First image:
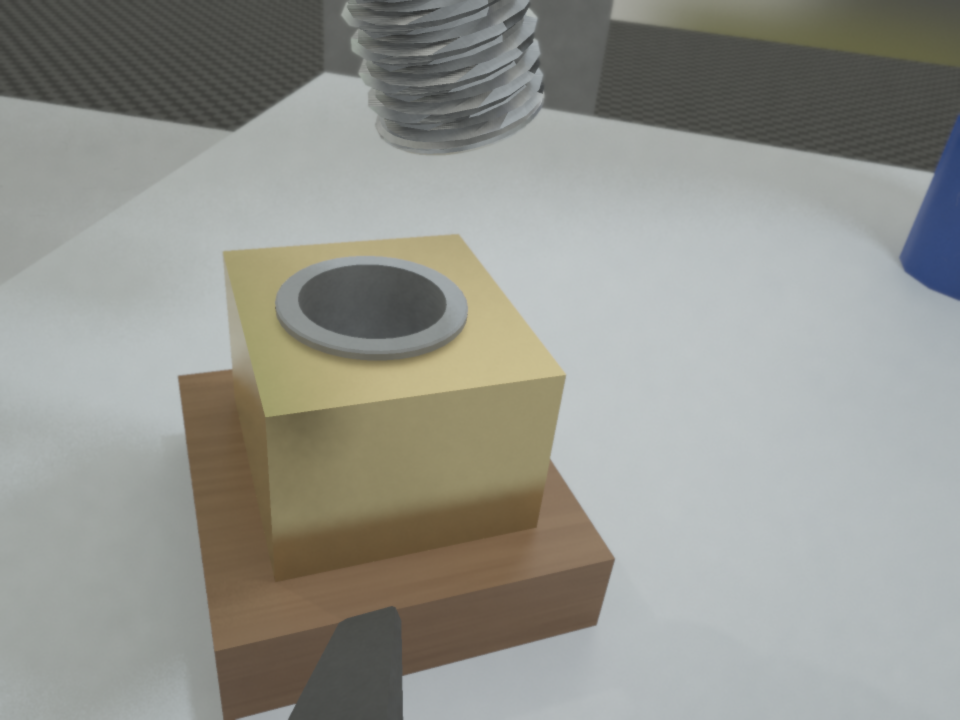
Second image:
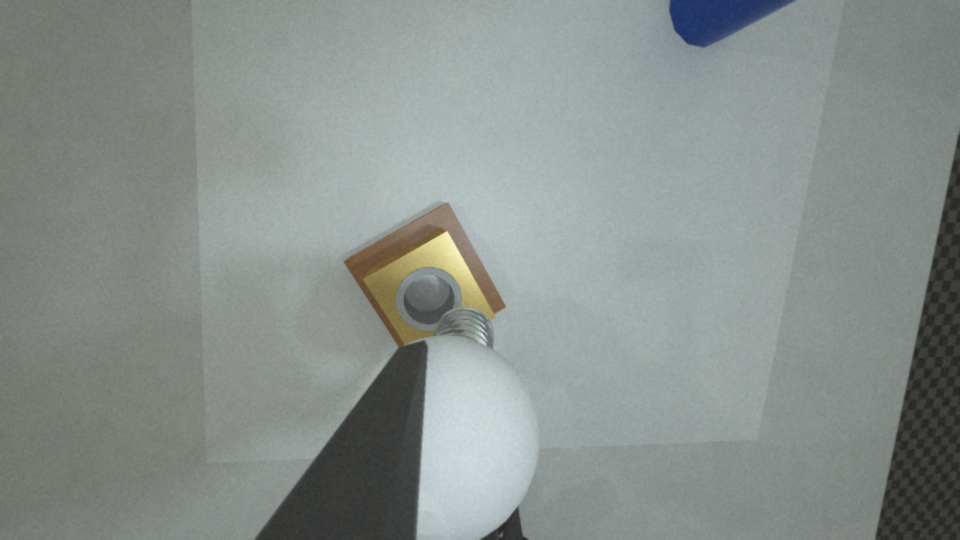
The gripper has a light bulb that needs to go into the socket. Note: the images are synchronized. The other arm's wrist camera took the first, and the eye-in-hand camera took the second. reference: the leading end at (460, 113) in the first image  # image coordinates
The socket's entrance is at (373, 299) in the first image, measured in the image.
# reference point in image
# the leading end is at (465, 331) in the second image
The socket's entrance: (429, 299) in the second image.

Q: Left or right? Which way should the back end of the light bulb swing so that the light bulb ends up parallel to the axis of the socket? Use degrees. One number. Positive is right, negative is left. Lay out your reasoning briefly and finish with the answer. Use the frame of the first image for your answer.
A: Leading end at (460, 113)
10 mm back along its center line: (447, 47)
If it were straight, that would be at (466, 43)
The difference has a component of 19.6 px left
At about 7.15 px/mm, that's 19.6 / 7.15 = 2.7 mm
Its back end leans asin(2.7 / 10) = 16° that way, so its leading end points right
Final answer: 16
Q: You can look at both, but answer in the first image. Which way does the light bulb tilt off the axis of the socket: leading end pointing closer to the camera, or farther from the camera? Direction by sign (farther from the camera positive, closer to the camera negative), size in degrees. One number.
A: 8
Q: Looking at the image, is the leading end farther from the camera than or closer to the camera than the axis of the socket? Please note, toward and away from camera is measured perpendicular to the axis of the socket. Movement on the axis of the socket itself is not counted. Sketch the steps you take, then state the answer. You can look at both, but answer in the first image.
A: The first image: leading end at (460, 113), socket at (373, 299)
The second image: leading end at (465, 331), socket at (429, 299)
Let g be the gap along the axis, d the offset away from the first image's camera, and s the offset to the right in the first image
s ≈ 12.3 mm
In the first image it looks 27.7 mm out along the axis: 0.86 g + 0.5 d - 0.02 s = 27.7
In the second image it looks 16.8 mm out along the axis: 0.24 g - 0.97 d - 0.01 s = 16.8
Solving: g = 37.3 mm, d = -8.2 mm
Final answer: Closer
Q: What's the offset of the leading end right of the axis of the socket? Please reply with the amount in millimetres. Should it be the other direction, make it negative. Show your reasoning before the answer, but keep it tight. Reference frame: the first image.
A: Leading end at (460, 113), socket at (373, 299)
Gap along the axis ≈ 37.2 mm
Pushed straight in, it lands at (442, 327)
Its miss has a component of 70.3 px right
Scale that way ≈ 5.7 px/mm
Offset = 70.3 / 5.7 = 12.3 mm
Final answer: 12.3
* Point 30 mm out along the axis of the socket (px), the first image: (378, 135)
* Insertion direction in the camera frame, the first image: [-0.10, 0.82, 0.56]
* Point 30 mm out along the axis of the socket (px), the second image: (432, 315)
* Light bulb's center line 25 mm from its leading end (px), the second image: (458, 365)
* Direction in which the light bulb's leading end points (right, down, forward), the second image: [0.07, -0.35, 0.94]
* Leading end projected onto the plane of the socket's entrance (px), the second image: (455, 309)
